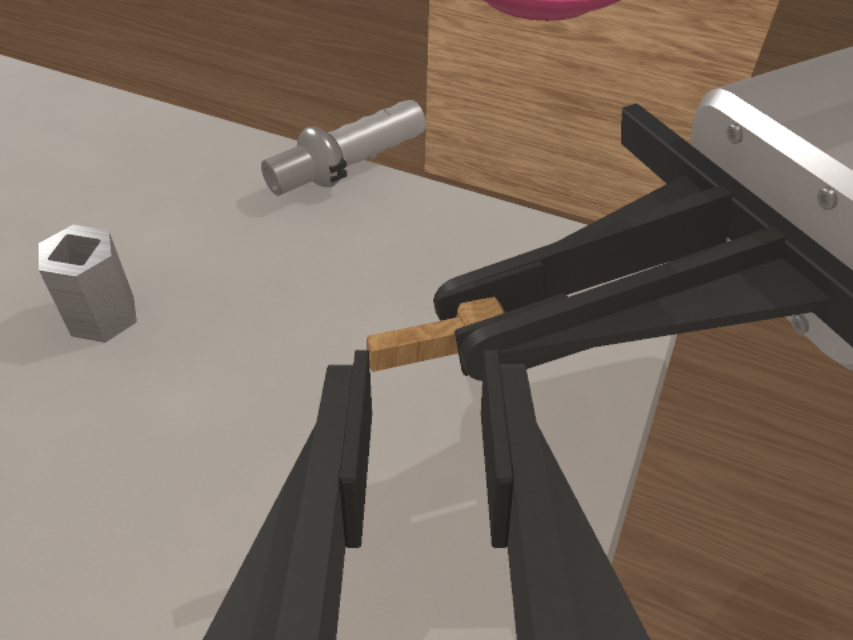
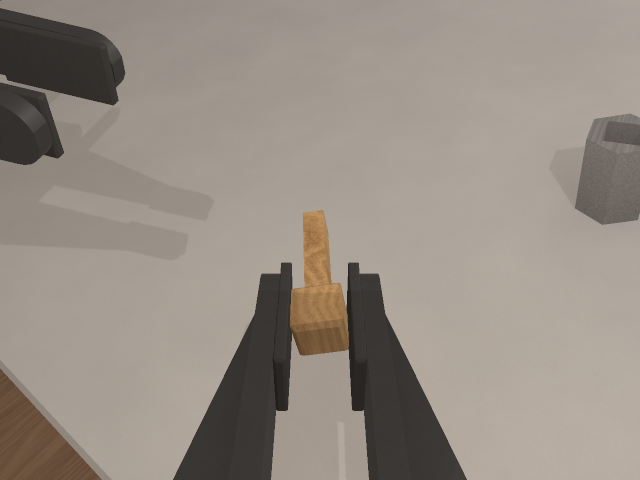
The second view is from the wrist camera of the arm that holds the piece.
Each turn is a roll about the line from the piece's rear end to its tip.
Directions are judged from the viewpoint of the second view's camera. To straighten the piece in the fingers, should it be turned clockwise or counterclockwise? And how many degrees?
clockwise, 10°
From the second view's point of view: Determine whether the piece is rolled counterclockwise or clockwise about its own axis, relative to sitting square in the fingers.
counterclockwise
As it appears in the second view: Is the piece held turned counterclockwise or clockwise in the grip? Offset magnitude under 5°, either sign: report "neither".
counterclockwise
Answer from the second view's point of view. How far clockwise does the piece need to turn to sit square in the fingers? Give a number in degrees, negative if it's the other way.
10
